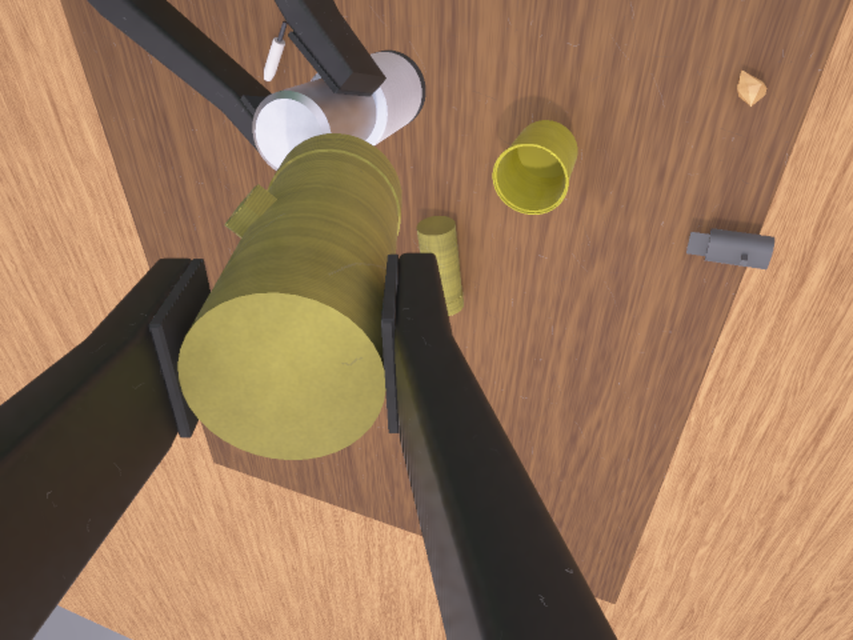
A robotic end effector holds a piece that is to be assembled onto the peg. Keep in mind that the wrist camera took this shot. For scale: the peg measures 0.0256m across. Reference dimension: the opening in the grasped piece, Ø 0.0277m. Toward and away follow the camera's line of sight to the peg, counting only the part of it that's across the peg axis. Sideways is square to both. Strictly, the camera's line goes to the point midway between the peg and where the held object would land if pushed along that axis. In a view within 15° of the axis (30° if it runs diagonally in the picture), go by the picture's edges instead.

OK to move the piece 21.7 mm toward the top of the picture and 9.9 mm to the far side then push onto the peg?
No. Tilt the piece's back end 11° toward the top of the picture and 10° to the far side, pivoting on its leading end. Then make that move, and slide it straight on.
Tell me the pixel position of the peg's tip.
[288, 136]
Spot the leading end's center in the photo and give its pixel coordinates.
[338, 196]
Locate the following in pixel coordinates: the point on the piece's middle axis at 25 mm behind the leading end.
[328, 231]
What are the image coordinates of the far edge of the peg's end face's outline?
[262, 153]
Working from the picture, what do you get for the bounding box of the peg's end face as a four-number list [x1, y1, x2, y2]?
[255, 99, 322, 172]
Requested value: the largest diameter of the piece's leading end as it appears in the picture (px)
129
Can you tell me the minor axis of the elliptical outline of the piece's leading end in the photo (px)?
118
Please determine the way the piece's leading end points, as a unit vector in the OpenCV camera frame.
[-0.01, -0.52, 0.86]
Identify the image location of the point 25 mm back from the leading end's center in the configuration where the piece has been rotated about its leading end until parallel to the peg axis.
[303, 223]
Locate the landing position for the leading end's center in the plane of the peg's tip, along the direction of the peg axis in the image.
[352, 185]
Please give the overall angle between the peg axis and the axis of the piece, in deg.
15
